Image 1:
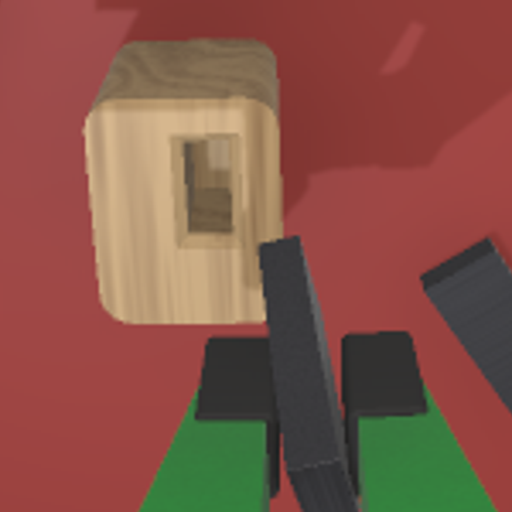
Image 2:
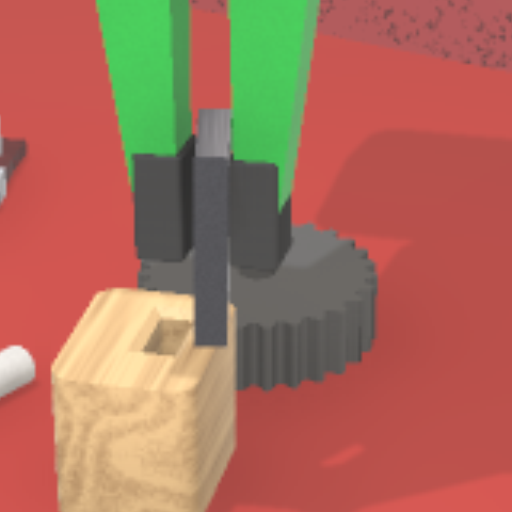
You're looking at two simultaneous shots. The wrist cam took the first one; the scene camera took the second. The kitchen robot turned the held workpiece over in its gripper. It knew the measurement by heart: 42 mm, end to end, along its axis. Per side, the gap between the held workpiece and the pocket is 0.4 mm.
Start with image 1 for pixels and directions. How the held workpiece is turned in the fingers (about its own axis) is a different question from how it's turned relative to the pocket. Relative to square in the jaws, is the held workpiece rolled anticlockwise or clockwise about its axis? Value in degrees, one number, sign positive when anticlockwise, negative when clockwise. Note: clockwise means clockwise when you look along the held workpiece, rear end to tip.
11
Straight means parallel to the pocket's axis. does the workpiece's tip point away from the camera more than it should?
no
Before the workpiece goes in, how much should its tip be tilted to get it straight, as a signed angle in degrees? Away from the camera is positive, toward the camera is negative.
+10°
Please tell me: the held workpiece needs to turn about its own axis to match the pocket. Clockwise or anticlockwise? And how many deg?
12 degrees clockwise
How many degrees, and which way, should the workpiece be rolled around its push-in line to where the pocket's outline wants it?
12° clockwise.
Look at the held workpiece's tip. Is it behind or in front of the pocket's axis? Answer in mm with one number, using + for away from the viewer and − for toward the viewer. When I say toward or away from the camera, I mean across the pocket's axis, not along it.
9.1
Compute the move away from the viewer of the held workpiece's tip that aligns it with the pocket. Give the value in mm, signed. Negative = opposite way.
-9.1
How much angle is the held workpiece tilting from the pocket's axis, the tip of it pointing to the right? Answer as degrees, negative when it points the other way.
-5
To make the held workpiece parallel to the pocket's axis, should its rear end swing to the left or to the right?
Left
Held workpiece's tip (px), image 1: (289, 277)
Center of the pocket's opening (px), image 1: (207, 193)
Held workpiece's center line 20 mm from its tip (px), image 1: (305, 373)
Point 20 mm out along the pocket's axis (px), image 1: (200, 255)
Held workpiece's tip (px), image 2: (211, 321)
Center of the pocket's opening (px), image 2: (167, 330)
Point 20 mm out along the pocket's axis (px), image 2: (164, 236)
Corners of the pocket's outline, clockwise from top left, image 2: (160, 309), (194, 313), (173, 351), (139, 347)
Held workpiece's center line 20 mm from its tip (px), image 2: (212, 235)
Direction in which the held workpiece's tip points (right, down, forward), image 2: [0.01, 0.73, 0.68]
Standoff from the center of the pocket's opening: 8.5 mm
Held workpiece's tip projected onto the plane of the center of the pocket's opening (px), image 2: (212, 362)
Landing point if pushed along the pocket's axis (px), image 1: (288, 250)
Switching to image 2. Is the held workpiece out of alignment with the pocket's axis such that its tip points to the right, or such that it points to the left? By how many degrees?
1 degree left
